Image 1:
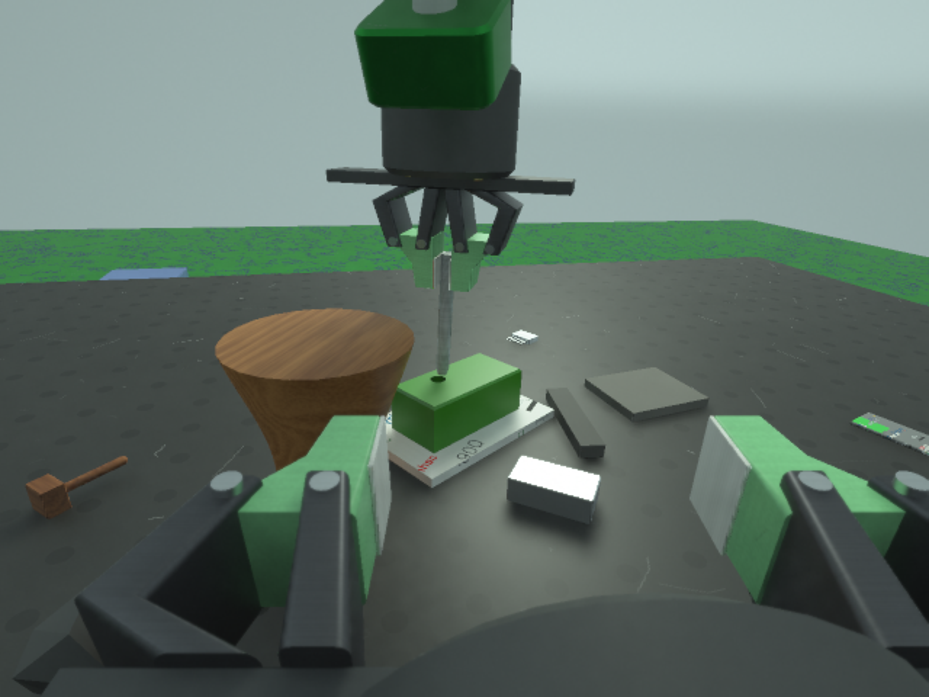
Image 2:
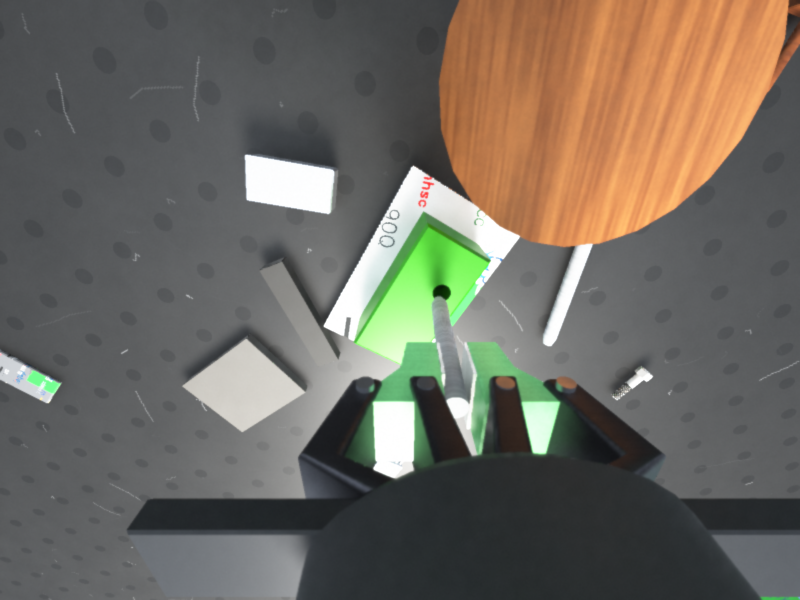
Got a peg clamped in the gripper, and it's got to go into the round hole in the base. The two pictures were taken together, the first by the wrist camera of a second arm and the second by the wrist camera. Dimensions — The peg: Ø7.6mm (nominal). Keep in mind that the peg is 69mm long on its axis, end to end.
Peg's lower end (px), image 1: [442, 373]
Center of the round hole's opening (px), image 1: [438, 379]
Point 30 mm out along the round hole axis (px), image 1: [438, 329]
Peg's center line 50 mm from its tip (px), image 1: [446, 289]
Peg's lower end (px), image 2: [438, 301]
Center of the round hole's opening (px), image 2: [441, 293]
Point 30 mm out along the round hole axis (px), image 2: [450, 325]
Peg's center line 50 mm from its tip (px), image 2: [448, 365]
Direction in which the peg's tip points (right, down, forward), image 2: [0.04, -0.43, 0.90]
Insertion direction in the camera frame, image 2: [0.00, -0.44, 0.90]
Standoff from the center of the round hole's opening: 2.1 mm
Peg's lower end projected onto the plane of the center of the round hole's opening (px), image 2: [438, 299]
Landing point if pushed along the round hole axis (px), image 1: [442, 377]
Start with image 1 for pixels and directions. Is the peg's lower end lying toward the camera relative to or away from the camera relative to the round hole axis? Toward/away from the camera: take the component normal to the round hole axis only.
Away
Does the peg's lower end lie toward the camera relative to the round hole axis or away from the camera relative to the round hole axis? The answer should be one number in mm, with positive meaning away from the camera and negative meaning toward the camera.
2.7
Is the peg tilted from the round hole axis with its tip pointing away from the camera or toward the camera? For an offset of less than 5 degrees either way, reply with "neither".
neither
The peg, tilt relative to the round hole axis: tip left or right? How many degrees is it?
Left, 2 degrees
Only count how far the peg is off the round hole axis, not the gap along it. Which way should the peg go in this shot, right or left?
It should go left.
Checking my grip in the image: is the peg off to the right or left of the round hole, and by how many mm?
Right, 2.3 mm
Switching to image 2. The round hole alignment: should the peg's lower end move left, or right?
Right
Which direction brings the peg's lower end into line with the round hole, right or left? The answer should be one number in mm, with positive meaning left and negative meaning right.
-2.3
